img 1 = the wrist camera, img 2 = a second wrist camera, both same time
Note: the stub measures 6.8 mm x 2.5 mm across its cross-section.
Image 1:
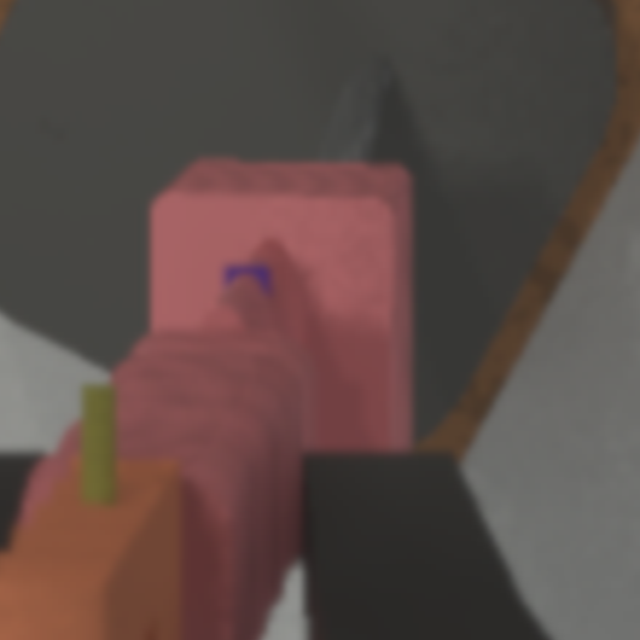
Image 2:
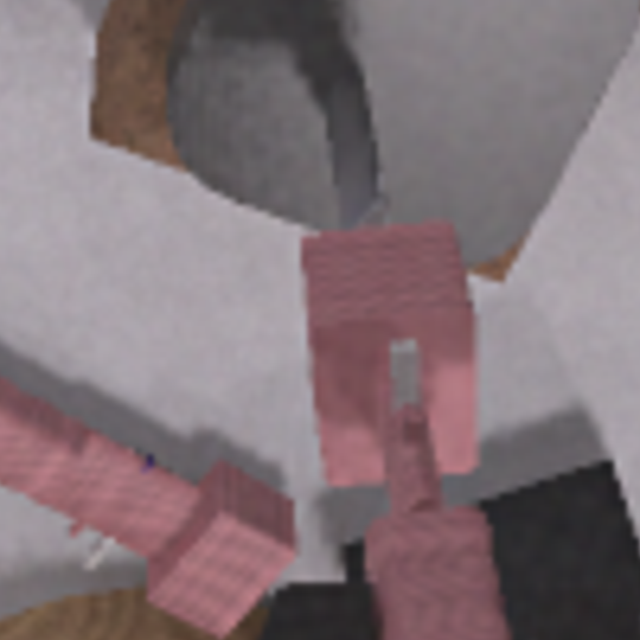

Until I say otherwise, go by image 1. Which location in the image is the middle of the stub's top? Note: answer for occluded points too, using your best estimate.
[321, 242]
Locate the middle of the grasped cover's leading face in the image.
[297, 314]
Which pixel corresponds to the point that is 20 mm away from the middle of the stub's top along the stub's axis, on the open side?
[285, 375]
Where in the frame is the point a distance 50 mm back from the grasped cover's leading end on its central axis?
[133, 585]
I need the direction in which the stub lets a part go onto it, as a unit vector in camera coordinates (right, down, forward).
[0.13, -0.23, 0.96]
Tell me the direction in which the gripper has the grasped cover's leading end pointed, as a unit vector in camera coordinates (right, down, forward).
[0.16, -0.08, 0.98]
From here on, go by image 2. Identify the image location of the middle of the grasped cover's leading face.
[381, 307]
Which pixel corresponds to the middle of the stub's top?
[367, 238]
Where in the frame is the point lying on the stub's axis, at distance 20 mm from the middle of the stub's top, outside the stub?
[388, 365]
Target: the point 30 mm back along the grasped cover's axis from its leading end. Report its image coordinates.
[432, 586]
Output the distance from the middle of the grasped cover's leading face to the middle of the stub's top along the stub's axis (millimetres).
11.4 mm
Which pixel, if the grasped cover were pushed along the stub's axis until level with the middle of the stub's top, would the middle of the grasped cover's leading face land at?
[369, 238]
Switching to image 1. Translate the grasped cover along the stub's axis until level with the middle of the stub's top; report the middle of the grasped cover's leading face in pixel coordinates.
[317, 242]
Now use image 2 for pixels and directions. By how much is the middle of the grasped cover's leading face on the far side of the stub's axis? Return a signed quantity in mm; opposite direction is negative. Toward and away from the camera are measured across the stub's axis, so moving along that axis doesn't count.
0.0
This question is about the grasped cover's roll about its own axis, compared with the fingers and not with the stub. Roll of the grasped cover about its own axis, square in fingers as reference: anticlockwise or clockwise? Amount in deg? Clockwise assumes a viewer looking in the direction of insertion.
0 degrees
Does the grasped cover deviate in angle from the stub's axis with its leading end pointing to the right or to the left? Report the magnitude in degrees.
Left, 1 degree
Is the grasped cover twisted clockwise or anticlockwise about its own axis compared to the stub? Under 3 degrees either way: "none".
Anticlockwise
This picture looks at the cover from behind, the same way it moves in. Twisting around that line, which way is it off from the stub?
Counterclockwise.
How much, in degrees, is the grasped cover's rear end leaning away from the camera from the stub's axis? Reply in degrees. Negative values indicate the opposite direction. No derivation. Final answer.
9
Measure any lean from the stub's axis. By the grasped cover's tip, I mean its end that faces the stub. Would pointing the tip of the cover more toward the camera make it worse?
Yes
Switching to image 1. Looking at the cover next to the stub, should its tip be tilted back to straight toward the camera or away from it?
Its tip should be tilted back toward the camera.
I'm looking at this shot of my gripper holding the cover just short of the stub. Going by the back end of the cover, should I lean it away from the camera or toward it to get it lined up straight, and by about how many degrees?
Away from the camera, 8°
